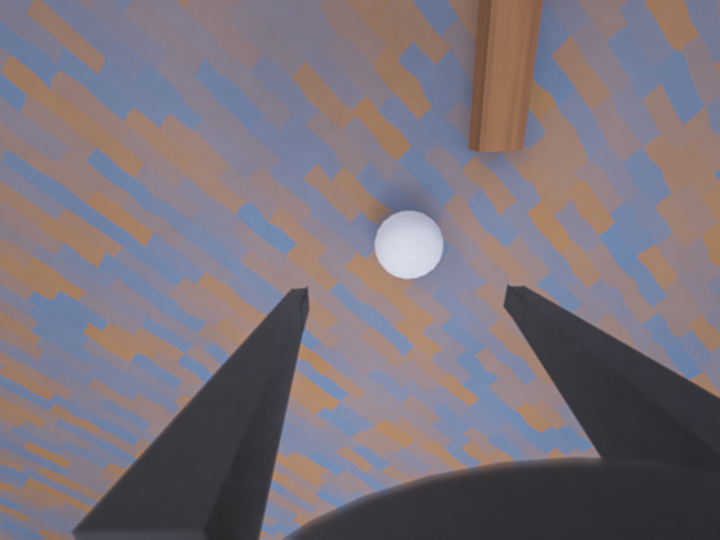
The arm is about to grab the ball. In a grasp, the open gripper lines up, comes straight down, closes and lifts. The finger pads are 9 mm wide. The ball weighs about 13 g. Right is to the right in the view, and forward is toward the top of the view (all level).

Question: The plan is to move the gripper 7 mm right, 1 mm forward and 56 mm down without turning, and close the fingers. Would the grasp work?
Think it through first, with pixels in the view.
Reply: Open fingertips: [336, 244] and [474, 242]
Their height above the table: 15 mm
Way in: clear.
The fingers overlap it by 19 mm from their tips.
Width at the pads: 34 mm
Once gripped, the pads press on it head-on.
Weight: about 13 g
Center of mass: [408, 245], 0 mm horizontally from the middle of where it's gripped
The pads can hold that.
Answer: Yes.

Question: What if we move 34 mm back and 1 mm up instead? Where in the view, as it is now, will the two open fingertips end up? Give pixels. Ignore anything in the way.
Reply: [313, 373] and [491, 371]

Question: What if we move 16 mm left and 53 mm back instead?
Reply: [279, 405] and [446, 403]
